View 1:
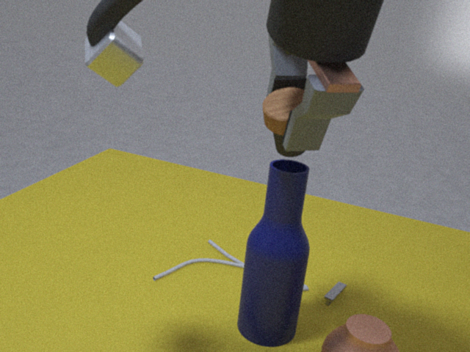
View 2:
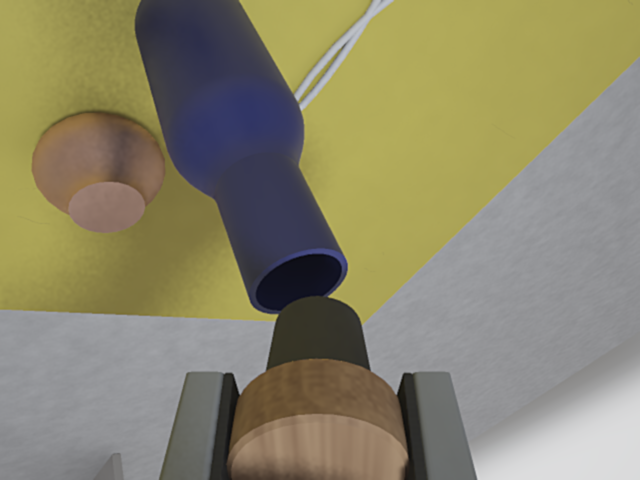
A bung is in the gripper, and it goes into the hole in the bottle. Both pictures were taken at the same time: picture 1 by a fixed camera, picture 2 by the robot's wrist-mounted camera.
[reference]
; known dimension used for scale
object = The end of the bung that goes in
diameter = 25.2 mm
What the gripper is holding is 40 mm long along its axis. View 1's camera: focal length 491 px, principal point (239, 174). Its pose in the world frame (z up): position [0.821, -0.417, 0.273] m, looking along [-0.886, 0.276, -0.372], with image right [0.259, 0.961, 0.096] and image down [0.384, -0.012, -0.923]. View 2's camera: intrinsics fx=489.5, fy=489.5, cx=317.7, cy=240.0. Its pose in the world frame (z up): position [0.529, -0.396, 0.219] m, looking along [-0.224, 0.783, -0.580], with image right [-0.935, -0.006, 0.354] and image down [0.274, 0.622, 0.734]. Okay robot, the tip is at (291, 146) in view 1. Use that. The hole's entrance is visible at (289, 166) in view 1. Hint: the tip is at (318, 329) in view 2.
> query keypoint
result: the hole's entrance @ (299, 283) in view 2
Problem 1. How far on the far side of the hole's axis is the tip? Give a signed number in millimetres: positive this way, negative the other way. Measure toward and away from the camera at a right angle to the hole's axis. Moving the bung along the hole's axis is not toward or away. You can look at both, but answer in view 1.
-0.9

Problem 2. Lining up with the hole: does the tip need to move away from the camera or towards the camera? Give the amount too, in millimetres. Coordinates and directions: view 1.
0.9 mm away

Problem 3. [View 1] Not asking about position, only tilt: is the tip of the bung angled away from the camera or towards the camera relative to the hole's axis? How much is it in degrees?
26° away

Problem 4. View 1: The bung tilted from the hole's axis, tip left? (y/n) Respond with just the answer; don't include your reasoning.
No

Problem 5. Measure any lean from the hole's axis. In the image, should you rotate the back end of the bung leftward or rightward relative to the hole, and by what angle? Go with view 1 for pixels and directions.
Rightward, 9°
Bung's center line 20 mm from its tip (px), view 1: (290, 125)
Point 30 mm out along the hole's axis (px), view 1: (295, 127)
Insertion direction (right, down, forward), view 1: [-0.10, 0.92, 0.37]
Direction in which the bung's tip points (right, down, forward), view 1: [0.12, 0.69, 0.72]
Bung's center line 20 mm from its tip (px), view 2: (318, 392)
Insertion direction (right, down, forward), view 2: [-0.35, -0.73, 0.58]
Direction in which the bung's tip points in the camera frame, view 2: [0.00, -0.55, 0.83]
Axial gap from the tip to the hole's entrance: 15.9 mm
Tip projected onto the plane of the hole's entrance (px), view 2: (298, 282)
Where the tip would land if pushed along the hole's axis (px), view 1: (288, 166)
